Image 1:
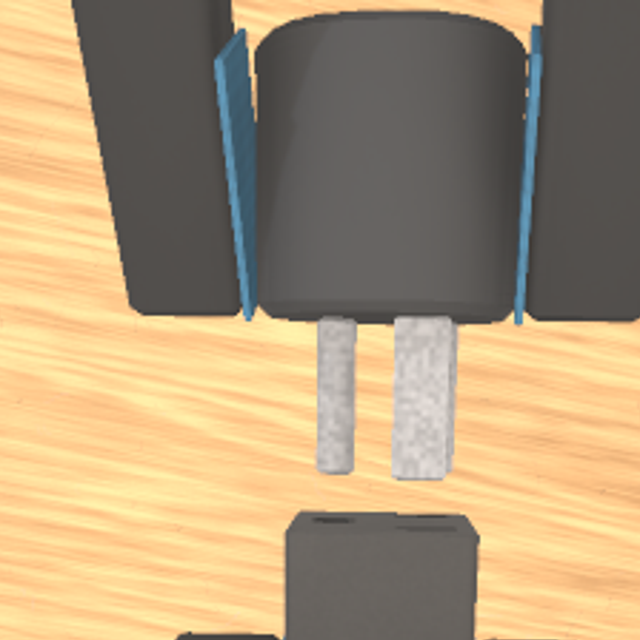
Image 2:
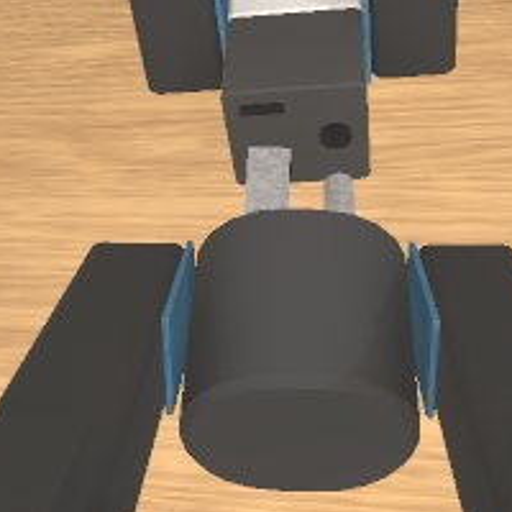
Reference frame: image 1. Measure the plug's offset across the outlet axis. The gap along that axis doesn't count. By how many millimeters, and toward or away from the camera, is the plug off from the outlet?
4 mm away from the camera.

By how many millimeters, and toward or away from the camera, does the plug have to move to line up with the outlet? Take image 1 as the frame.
4 mm toward the camera.

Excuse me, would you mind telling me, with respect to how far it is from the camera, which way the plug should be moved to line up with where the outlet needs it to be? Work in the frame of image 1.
Nearer the camera
